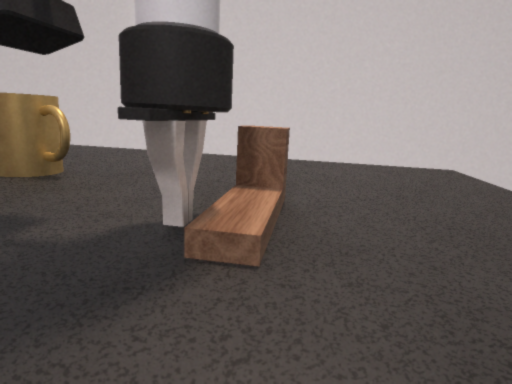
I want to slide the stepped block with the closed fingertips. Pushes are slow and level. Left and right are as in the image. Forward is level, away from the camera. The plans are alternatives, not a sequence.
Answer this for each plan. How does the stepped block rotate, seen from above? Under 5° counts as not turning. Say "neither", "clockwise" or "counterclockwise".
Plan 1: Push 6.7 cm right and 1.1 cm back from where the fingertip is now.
counterclockwise
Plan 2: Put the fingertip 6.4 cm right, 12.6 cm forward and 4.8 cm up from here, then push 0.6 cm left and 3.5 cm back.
neither
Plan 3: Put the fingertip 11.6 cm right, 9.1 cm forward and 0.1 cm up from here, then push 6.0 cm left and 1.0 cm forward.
counterclockwise
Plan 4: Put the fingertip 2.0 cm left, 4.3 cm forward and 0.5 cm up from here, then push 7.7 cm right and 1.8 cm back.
counterclockwise
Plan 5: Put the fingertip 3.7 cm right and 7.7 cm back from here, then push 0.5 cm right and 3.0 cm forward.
neither
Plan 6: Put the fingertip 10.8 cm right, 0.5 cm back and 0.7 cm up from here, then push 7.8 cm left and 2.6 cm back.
clockwise
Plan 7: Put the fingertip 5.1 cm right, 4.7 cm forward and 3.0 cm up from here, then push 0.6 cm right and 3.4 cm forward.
neither
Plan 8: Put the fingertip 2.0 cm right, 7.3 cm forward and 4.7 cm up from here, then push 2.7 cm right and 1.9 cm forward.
clockwise
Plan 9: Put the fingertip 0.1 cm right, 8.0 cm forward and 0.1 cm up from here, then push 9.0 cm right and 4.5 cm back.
clockwise
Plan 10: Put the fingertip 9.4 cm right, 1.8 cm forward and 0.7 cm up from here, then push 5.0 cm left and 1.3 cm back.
clockwise
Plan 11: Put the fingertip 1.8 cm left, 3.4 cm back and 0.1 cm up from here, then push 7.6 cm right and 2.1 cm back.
counterclockwise
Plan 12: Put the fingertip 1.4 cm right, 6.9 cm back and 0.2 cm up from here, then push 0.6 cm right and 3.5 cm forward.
neither
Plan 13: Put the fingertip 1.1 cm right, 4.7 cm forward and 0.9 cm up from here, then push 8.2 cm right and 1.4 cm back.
counterclockwise
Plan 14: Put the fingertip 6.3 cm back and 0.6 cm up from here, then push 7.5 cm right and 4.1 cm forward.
counterclockwise
